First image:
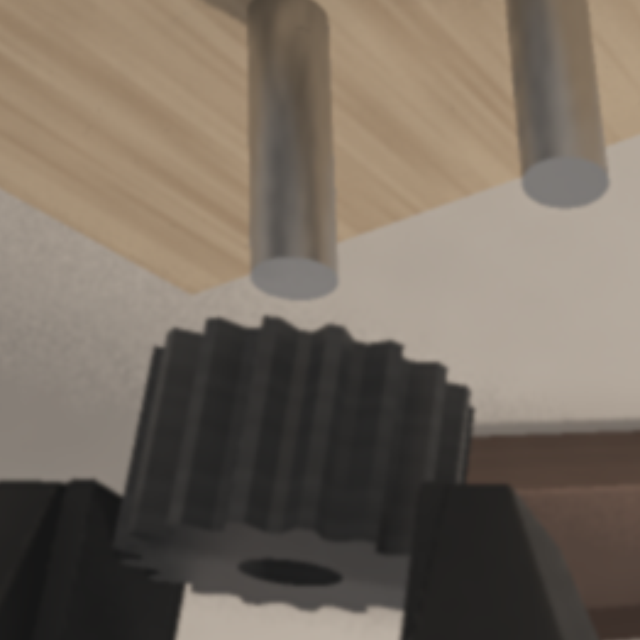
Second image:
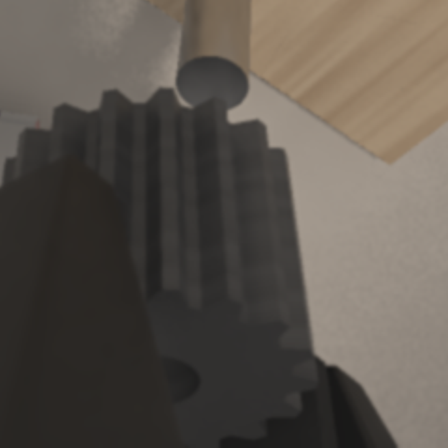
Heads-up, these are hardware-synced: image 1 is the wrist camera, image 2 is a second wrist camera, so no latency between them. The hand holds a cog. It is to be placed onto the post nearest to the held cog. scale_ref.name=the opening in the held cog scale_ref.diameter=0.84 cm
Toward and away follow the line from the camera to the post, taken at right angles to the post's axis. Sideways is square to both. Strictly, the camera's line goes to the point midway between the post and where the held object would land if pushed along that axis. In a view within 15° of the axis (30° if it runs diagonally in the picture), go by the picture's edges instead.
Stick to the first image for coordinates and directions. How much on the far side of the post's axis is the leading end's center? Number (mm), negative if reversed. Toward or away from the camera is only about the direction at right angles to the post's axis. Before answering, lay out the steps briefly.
The first image: leading end at (320, 386), post at (295, 279)
The second image: leading end at (147, 181), post at (212, 84)
Let g be the gap along the axis, d the offset away from the first image's camera, and s the offset to the right in the first image
s ≈ 1.9 mm
In the first image it looks 9.4 mm out along the axis: 0.85 g + 0.52 d = 9.4
In the second image it looks -5.4 mm across the axis (right is positive): 0.96 d - 0.27 s = -5.4
Solving: g = 14.2 mm, d = -5.1 mm
=> -5.1
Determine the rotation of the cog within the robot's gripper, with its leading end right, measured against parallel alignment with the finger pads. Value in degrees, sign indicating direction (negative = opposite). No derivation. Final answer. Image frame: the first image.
0
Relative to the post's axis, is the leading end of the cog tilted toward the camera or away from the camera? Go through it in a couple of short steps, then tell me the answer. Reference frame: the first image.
If it were straight, the cog would be seen about 63° from end-on
It's seen about 67° from end-on
Its back end leans 67 - 63 = 4° away from the camera, so its leading end points toward the camera
=> Toward
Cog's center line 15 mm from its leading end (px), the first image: (295, 543)
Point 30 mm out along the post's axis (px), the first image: (302, 570)
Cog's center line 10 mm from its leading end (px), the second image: (147, 286)
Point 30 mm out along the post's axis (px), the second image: (191, 354)
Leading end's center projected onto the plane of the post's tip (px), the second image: (162, 75)
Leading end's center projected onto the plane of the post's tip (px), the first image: (316, 251)
